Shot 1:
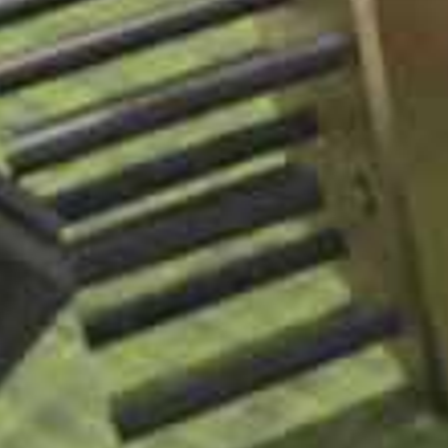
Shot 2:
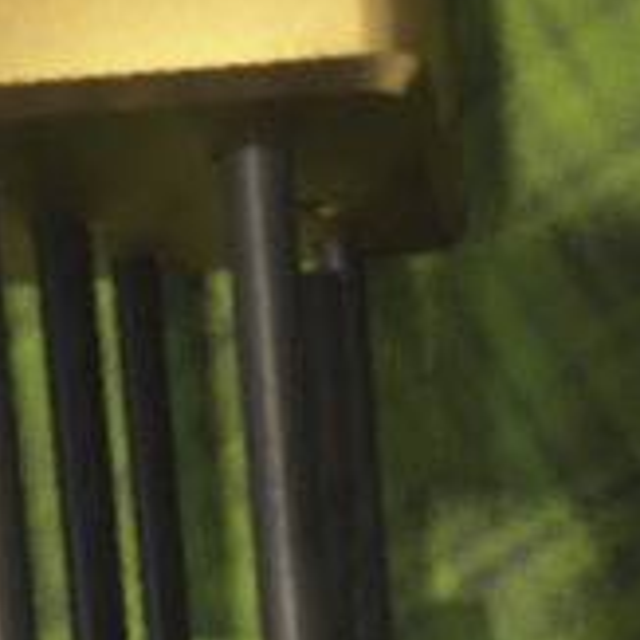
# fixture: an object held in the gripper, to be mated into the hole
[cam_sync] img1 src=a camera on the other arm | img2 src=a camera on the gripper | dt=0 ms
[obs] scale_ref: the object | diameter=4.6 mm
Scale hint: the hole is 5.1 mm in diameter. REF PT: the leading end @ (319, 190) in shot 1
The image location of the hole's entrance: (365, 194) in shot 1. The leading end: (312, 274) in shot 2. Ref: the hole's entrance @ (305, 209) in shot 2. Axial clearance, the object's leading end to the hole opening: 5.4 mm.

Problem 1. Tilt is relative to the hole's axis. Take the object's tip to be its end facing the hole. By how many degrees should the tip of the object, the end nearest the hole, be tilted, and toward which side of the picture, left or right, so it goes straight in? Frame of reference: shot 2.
1.7° to the left
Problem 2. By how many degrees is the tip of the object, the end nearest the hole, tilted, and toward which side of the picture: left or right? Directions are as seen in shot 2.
1.7° to the right
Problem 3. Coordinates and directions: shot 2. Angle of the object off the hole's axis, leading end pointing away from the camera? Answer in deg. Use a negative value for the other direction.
0.6
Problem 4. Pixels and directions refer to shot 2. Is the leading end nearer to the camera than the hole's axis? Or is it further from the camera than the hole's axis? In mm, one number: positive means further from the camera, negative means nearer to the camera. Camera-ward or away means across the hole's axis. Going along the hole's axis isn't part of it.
-3
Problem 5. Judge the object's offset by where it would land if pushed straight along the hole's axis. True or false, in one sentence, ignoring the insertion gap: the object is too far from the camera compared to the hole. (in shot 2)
False, it is not too far from the camera.
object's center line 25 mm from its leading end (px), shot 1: (115, 258)
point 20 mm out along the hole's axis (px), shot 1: (208, 252)
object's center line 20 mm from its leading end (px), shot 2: (325, 535)
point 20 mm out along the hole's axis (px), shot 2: (326, 464)
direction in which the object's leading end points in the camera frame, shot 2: [-0.04, -1.00, -0.07]
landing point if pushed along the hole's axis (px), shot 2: (306, 201)
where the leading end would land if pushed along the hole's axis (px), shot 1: (362, 175)
